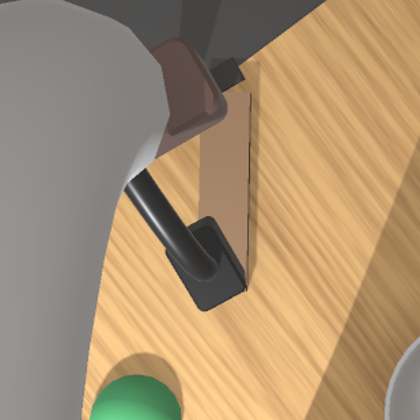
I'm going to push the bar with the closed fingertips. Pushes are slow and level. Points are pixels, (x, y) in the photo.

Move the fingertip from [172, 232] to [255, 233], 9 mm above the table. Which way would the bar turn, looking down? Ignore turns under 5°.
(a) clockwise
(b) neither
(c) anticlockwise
c
